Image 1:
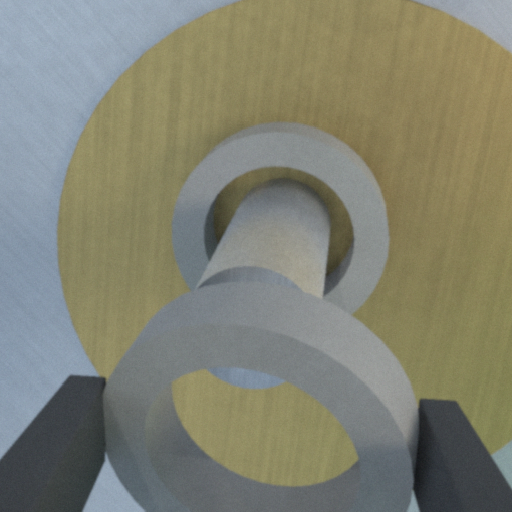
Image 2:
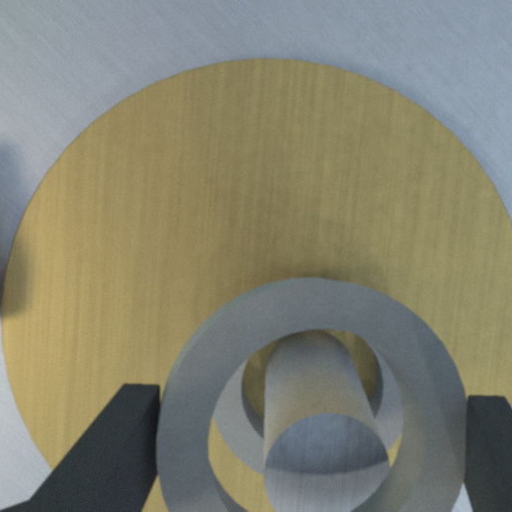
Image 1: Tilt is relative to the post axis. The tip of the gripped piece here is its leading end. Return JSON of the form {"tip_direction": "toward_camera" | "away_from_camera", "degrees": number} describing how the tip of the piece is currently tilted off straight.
{"tip_direction": "toward_camera", "degrees": 10}
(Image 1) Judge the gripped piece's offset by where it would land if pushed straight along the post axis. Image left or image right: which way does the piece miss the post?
Image right
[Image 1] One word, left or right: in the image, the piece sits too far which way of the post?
right
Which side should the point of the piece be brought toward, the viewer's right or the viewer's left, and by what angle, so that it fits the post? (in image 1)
The viewer's left, 6°
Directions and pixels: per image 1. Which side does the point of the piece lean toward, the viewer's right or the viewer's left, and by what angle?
The viewer's right, 6°
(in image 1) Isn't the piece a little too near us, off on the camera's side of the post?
No
